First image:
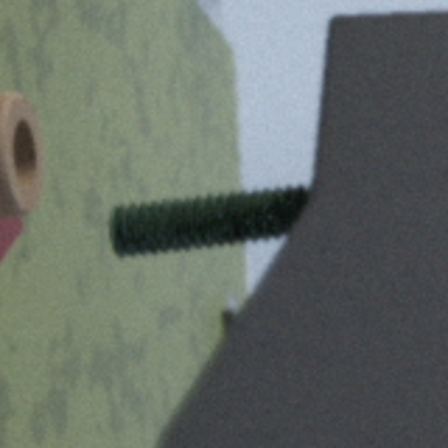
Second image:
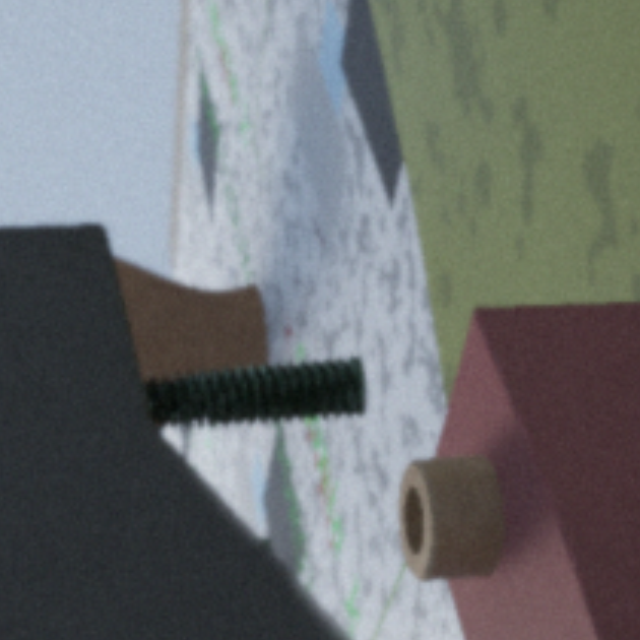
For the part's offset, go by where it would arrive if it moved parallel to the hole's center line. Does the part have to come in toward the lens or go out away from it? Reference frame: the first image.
in
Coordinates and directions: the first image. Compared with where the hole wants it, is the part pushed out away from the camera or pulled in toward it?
Pushed out
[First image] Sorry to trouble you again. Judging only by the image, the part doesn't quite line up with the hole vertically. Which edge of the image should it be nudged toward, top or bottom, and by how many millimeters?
Top, 7.1 mm
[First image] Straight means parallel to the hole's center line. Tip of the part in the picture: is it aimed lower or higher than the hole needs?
lower
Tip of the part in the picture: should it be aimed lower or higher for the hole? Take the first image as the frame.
higher
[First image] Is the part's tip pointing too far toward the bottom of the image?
Yes
